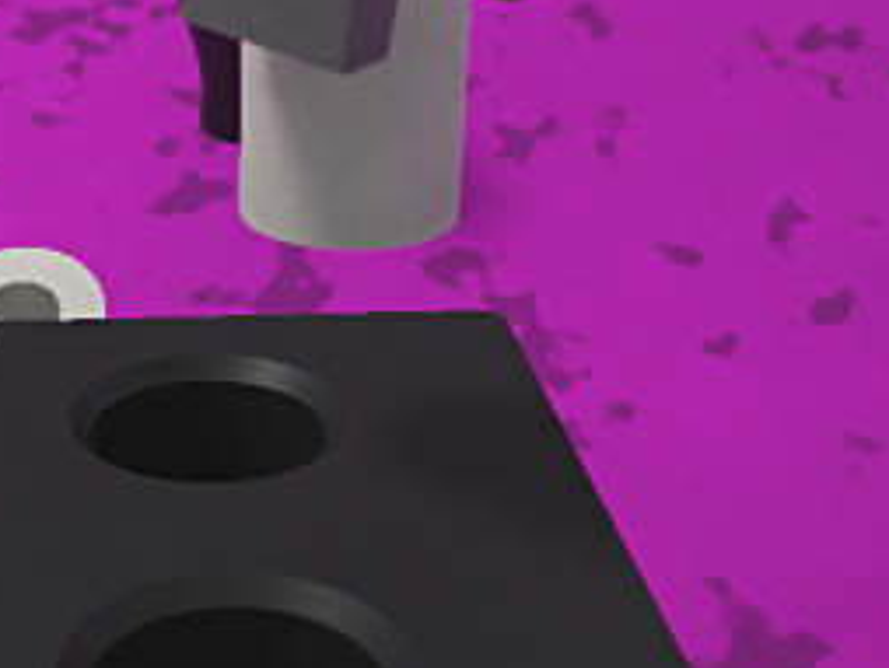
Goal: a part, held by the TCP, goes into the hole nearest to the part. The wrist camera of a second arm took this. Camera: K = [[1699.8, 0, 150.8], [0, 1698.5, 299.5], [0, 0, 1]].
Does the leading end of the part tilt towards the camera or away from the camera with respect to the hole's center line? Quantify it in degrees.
0°

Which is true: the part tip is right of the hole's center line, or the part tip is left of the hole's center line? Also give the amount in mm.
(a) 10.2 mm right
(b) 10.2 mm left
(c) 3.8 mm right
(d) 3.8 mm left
a

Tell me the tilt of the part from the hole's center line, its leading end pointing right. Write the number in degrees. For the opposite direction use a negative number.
0

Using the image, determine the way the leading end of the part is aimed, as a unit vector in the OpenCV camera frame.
[0.01, 0.92, 0.39]

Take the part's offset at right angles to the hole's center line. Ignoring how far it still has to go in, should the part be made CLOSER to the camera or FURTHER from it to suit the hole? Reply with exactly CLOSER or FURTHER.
FURTHER

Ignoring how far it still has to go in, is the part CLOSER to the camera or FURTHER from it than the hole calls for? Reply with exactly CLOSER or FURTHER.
CLOSER

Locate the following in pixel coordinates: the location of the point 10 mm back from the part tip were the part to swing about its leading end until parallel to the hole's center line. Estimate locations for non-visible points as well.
(352, 73)

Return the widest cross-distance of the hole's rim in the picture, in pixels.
238 px

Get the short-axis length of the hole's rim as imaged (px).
109 px

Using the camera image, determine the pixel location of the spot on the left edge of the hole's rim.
(90, 411)

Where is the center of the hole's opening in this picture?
(208, 413)

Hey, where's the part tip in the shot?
(348, 210)
